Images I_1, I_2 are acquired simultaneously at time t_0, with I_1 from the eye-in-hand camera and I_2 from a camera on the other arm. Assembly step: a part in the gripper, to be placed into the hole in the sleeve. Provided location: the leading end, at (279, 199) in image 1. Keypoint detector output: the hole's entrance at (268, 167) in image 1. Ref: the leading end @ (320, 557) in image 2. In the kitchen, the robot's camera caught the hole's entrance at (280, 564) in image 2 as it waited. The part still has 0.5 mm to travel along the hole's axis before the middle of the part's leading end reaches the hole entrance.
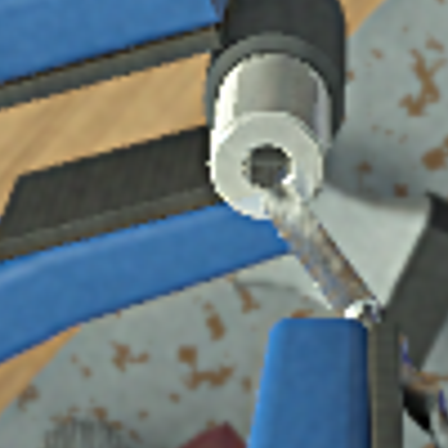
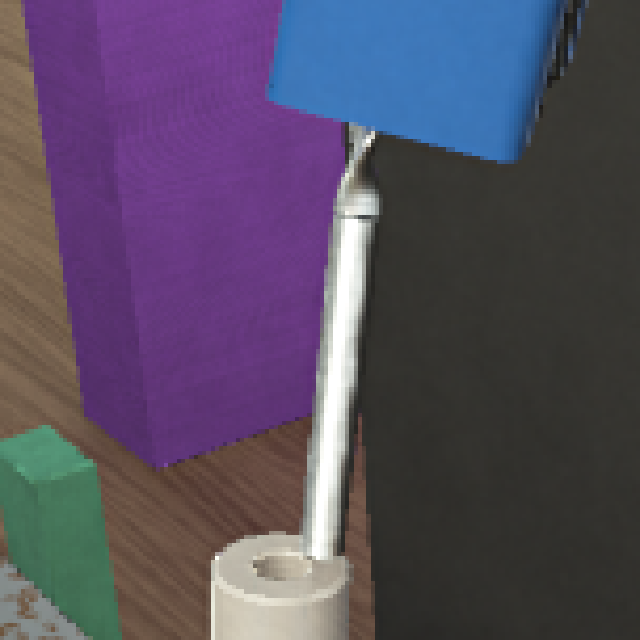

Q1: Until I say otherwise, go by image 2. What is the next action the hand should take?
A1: Tilt the part's rear end 3.6 degrees to the left and 17.6 degrees nearer to the camera, pivoting on its leading end. Move the part 0.3 cm to the left. Then push it straight in.
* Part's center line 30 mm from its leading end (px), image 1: (393, 357)
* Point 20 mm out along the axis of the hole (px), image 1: (258, 271)
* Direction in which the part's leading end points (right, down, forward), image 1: [-0.29, -0.41, 0.86]
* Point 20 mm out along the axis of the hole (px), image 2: (288, 299)
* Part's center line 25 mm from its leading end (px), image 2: (358, 194)
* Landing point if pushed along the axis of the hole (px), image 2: (320, 563)
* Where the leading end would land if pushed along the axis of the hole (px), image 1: (279, 196)
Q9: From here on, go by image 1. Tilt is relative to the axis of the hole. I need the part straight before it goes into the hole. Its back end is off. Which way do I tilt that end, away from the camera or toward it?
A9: Away from the camera.
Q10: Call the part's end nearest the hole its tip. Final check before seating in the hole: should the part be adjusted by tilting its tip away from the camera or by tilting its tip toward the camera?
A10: It should be adjusted by tilting its tip 2.1° toward the camera.
